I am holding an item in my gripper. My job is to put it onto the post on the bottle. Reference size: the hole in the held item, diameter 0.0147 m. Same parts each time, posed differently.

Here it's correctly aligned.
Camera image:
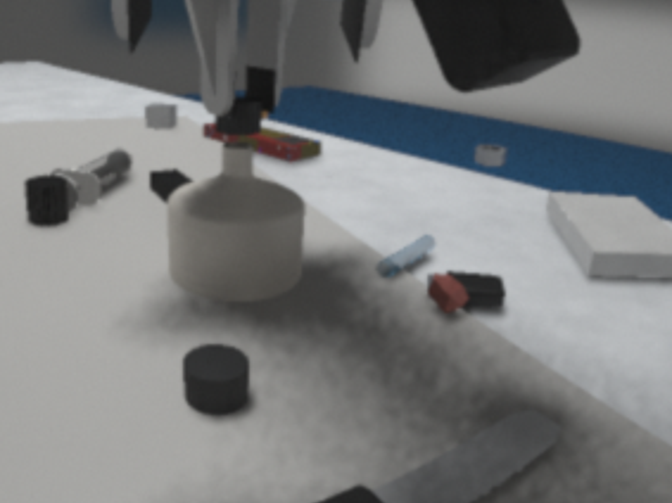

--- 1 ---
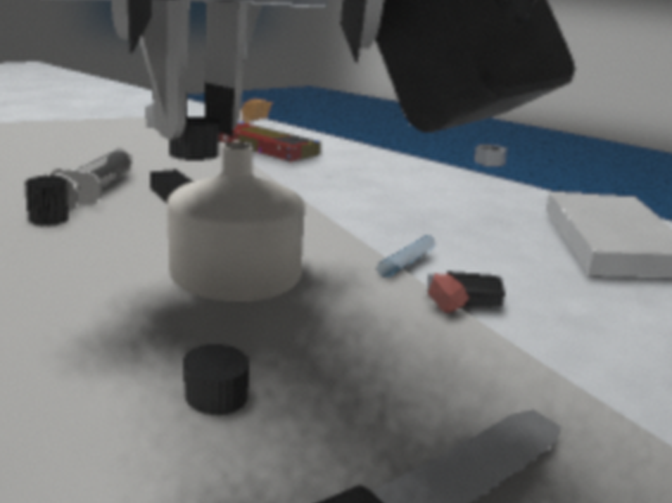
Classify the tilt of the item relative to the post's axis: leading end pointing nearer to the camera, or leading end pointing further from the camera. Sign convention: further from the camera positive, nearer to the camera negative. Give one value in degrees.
0
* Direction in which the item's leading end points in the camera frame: [-0.04, 0.98, 0.18]

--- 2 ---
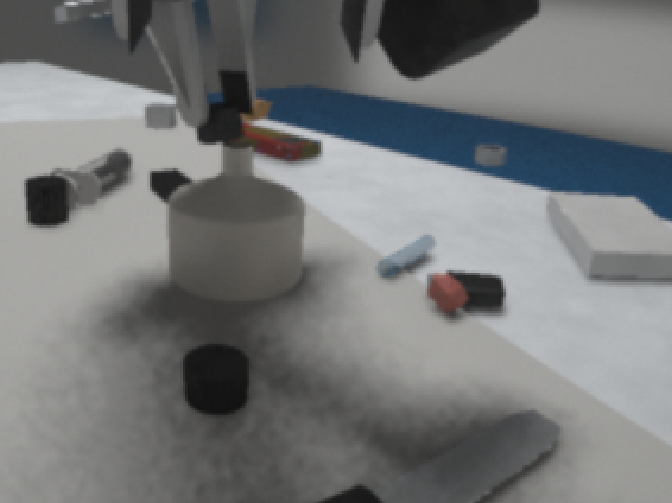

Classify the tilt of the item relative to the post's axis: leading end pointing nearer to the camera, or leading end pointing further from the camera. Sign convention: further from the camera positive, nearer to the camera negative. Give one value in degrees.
2
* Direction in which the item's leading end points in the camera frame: [0.14, 0.96, 0.23]

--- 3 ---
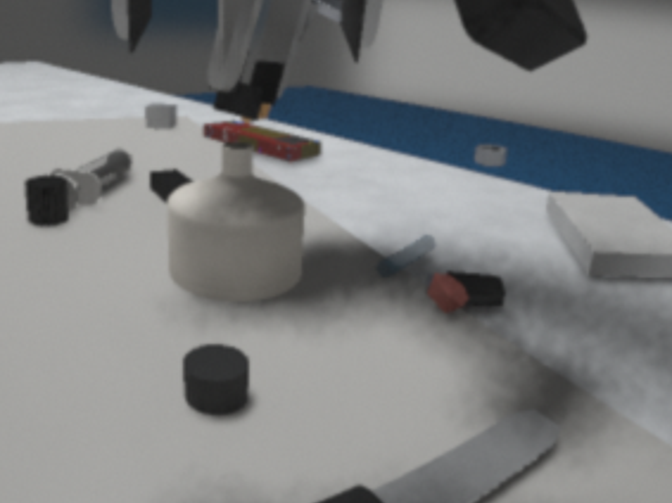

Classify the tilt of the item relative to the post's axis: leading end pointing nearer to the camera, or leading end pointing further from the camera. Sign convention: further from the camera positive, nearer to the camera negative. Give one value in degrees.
-11
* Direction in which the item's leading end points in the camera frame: [-0.26, 0.97, -0.03]
